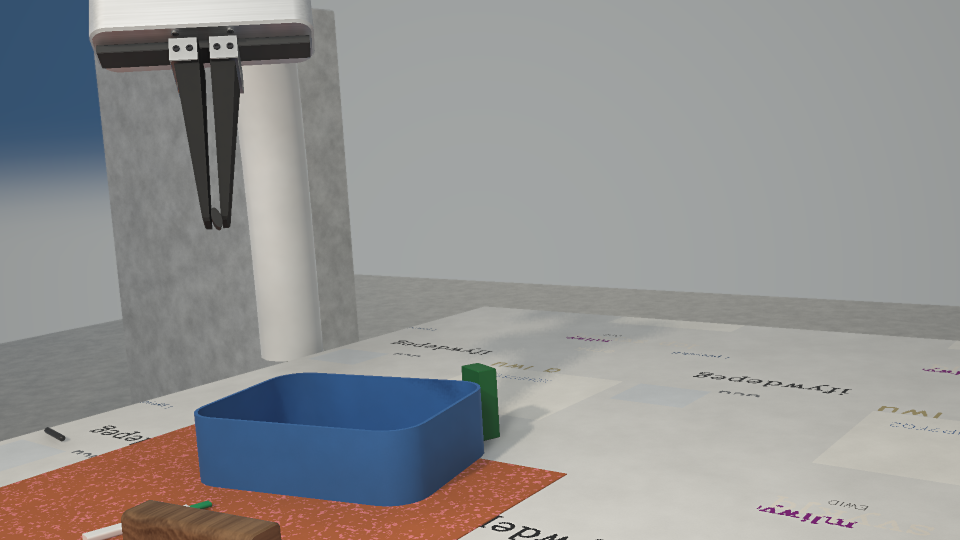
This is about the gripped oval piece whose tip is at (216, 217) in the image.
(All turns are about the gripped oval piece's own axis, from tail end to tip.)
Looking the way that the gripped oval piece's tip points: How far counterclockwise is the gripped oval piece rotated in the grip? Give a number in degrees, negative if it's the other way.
-15

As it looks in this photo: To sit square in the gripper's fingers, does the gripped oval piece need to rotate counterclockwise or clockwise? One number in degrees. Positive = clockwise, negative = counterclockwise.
15
